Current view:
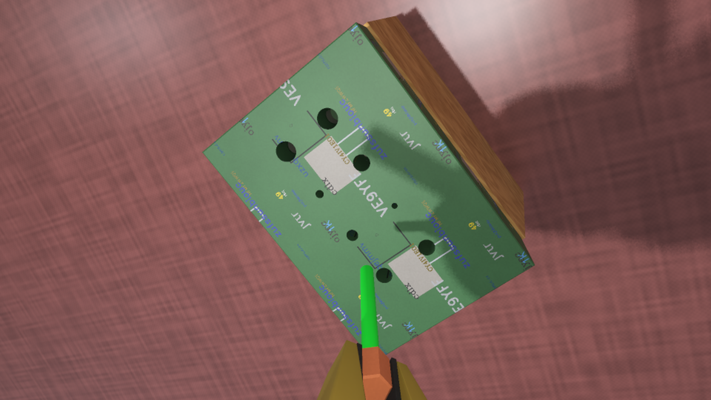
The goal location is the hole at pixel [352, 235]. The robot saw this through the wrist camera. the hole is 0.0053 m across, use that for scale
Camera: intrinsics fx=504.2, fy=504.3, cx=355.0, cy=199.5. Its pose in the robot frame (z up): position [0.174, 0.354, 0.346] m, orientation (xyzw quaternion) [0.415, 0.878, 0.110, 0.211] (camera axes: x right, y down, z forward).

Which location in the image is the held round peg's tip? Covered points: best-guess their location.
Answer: [366, 270]
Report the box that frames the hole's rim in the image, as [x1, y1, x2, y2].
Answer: [346, 229, 358, 241]
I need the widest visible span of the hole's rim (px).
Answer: 12 px
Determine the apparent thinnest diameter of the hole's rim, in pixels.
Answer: 11 px
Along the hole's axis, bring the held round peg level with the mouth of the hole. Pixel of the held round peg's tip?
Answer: [377, 232]
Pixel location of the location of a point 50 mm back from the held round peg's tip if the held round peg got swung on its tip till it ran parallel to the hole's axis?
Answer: [344, 346]
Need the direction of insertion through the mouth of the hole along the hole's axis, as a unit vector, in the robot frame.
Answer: [0.18, -0.05, -0.98]
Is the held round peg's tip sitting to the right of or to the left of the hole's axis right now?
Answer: right
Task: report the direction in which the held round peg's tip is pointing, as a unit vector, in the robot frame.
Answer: [0.23, -0.18, -0.96]
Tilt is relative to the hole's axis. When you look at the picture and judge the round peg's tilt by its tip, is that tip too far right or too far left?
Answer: The tip is too far left.
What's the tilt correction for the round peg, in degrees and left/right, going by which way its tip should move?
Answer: 8° right
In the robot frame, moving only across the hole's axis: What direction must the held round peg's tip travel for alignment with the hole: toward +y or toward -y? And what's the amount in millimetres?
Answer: -y, 7.7 mm
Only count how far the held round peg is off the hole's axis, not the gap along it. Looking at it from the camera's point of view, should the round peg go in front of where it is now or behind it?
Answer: behind
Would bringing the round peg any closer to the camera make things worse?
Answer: Yes
